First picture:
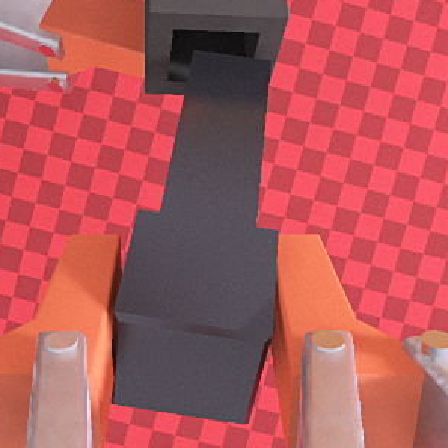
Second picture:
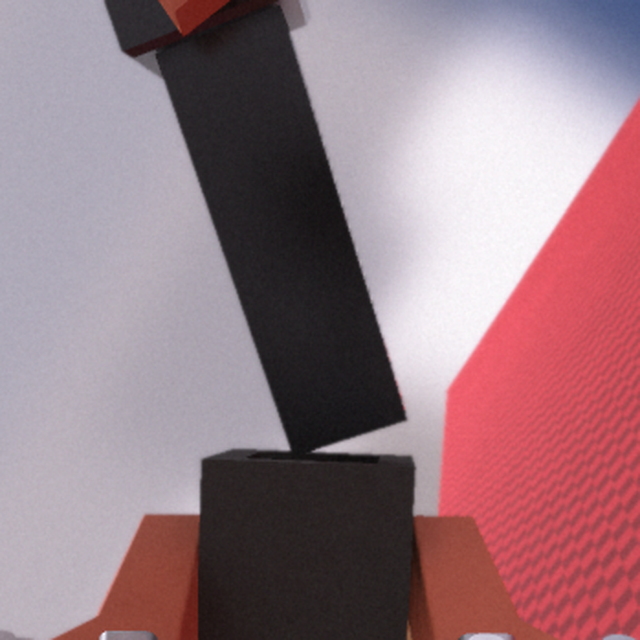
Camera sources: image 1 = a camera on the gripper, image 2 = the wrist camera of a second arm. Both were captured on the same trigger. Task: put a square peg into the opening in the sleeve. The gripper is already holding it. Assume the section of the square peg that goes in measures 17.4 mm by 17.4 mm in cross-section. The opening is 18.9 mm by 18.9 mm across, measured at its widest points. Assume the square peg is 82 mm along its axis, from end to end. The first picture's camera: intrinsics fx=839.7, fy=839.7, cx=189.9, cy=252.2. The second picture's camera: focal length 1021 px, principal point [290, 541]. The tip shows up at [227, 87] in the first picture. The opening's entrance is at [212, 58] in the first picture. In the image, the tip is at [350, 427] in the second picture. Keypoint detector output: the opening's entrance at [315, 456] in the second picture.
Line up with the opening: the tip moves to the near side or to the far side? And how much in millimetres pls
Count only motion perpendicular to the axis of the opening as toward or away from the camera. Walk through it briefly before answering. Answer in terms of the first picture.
The first picture: tip at [227, 87], opening at [212, 58]
The second picture: tip at [350, 427], opening at [315, 456]
Let g be the gap along the axis, d the offset away from the first picture's camera, and s the offset to the right in the first picture
s ≈ 3.1 mm
In the first picture it looks 6.8 mm out along the axis: 0.8 g + 0.6 d - 0.01 s = 6.8
In the second picture it looks 5.2 mm across the axis (right is positive): 1.0 d - 0.07 s = 5.2
Solving: g = 4.5 mm, d = 5.4 mm
So: near side, 5.4 mm

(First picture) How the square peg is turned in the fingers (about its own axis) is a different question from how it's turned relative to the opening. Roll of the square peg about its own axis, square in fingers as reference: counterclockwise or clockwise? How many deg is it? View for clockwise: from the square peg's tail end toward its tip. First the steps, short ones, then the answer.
Across its tip, its midline runs from [189, 82] to [264, 93]
Square in the fingers, that would run from [189, 85] to [265, 90]
So it's rolled about 6° clockwise
So: clockwise, 6°

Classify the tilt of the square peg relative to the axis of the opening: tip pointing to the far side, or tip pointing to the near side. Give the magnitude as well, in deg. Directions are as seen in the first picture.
far side, 21°

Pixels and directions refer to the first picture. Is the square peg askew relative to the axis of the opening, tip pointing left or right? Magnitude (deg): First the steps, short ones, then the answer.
Tip at [227, 87]
50 mm back along its center line: [204, 239]
If it were straight, that would be at [237, 291]
The difference has a component of 29.4 px left
At about 5.11 px/mm, that's 29.4 / 5.11 = 5.8 mm
Its tail end leans asin(5.8 / 50) = 7° that way, so its tip points right
So: right, 7°
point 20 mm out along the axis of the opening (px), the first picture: [215, 134]
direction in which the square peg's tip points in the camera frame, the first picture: [0.11, -0.71, 0.70]
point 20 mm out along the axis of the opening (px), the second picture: [320, 320]
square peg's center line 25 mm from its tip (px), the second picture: [298, 265]
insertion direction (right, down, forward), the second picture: [-0.03, 0.99, 0.14]
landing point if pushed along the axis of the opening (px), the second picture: [349, 456]
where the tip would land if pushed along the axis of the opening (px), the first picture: [226, 71]
